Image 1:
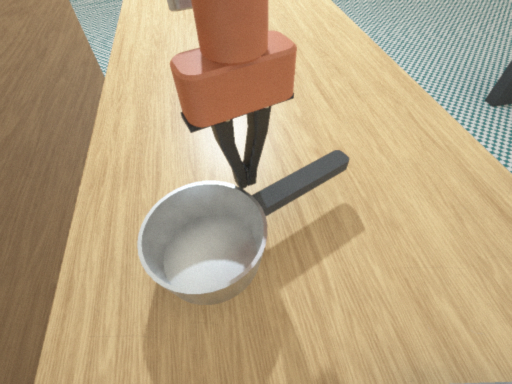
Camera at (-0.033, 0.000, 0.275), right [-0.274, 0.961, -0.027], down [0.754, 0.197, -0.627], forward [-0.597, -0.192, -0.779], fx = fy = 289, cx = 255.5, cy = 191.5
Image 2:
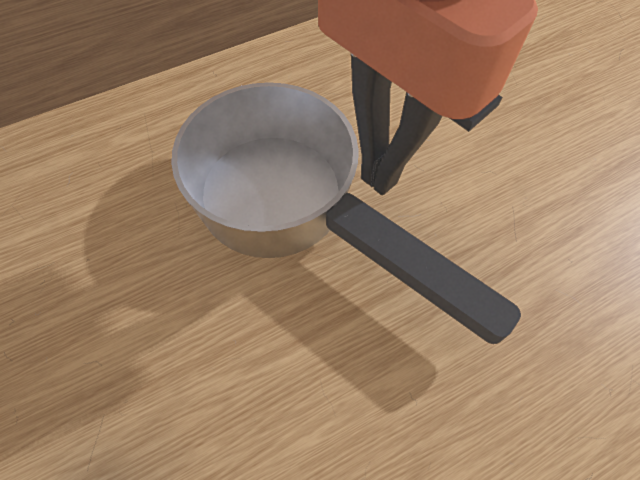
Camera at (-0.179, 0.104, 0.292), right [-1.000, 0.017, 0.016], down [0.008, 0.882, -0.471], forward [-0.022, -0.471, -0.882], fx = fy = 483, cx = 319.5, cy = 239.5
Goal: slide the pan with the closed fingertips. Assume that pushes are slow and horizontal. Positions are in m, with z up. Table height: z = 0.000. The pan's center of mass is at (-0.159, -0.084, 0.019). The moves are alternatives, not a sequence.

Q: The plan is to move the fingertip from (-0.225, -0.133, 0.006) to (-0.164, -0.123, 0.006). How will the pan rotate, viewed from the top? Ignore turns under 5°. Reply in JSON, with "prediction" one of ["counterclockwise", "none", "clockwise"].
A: {"prediction": "counterclockwise"}

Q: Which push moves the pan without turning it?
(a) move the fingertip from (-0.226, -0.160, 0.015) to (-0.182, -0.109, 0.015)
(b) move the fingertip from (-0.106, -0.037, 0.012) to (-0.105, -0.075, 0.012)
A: (a)

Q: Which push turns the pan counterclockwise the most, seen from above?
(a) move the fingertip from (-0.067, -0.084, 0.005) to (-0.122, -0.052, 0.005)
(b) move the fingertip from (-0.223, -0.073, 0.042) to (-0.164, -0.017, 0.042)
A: (a)
